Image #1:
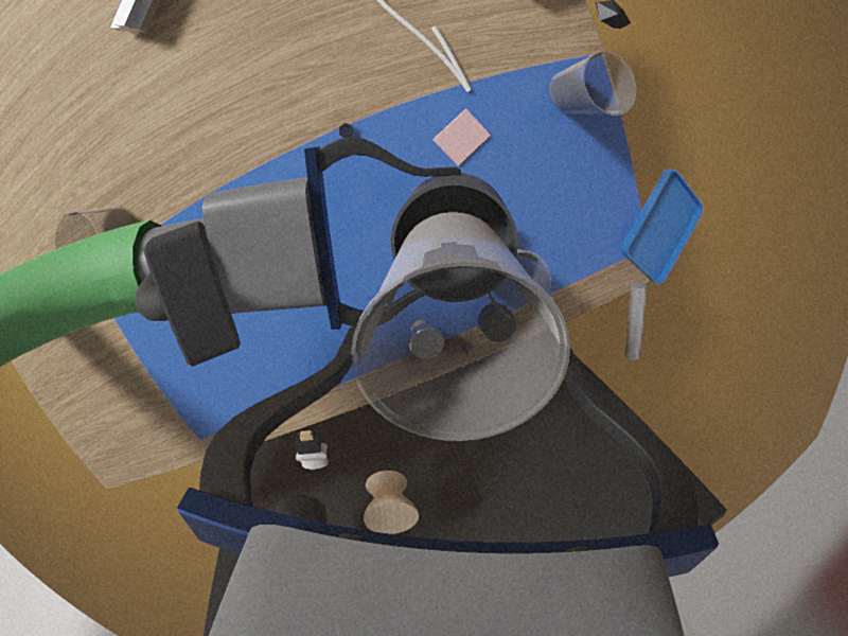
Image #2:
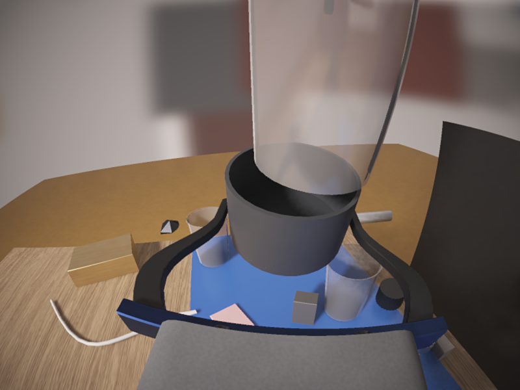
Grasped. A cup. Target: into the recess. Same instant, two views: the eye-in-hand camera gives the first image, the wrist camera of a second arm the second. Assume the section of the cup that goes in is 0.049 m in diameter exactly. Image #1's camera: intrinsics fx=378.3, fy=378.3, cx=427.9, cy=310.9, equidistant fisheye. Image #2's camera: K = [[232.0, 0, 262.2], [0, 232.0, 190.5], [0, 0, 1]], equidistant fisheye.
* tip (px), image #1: [452, 264]
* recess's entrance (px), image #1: [454, 244]
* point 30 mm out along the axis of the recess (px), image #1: [453, 268]
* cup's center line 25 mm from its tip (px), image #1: [454, 287]
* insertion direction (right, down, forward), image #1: [0.07, -0.47, 0.88]
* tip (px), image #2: [313, 160]
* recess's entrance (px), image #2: [294, 171]
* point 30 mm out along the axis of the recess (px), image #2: [301, 104]
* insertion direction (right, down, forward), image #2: [-0.03, 0.79, 0.61]
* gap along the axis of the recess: 6.7 mm
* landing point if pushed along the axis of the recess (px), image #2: [310, 173]
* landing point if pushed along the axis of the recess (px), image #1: [452, 259]
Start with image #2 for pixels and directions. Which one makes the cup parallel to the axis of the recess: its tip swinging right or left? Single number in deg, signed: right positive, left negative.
+1
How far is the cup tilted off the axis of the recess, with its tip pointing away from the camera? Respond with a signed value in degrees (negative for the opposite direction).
-3
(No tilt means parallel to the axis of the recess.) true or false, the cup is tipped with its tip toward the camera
true
